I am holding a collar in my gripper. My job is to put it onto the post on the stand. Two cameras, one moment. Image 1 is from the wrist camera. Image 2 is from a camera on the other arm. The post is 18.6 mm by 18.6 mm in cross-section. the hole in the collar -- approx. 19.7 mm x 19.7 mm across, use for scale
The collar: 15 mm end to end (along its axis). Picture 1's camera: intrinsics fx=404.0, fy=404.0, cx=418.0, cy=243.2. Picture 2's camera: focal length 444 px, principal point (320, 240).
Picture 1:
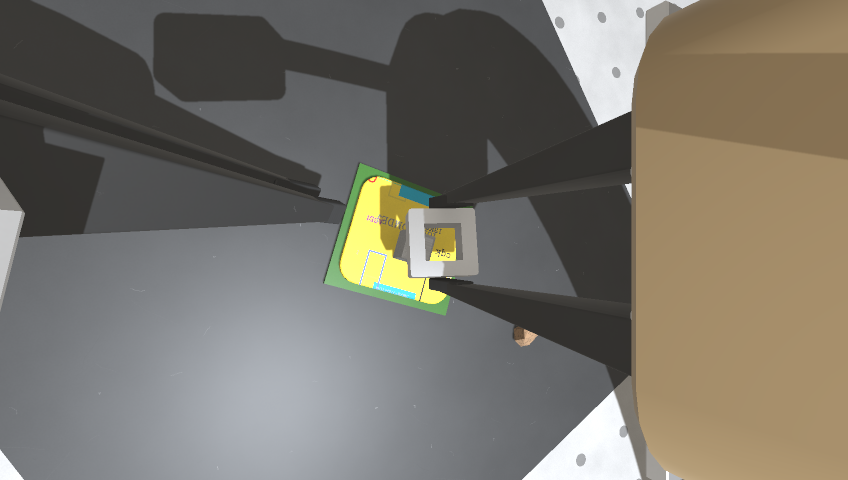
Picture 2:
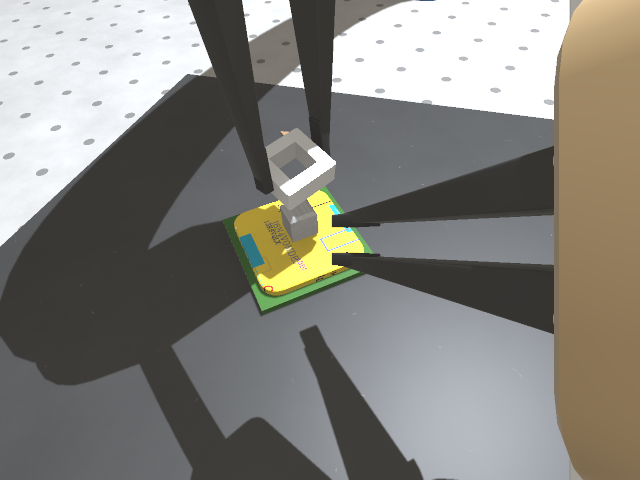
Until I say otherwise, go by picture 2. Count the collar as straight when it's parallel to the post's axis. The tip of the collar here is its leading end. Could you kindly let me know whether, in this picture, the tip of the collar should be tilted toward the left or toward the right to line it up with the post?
The tip should be tilted toward the right.
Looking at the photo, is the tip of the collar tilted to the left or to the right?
To the left.
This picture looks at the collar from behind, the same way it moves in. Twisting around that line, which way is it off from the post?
Counterclockwise.
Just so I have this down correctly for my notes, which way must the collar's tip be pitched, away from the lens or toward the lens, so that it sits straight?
Toward
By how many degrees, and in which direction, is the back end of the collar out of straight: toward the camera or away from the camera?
14°, toward the camera
